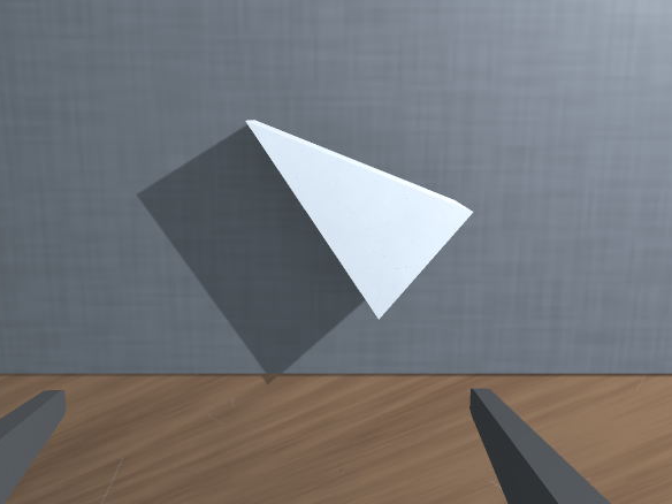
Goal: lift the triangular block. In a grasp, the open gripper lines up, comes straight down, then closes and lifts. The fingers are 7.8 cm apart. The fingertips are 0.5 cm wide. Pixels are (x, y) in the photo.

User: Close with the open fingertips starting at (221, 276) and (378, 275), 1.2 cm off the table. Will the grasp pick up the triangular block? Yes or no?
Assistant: No
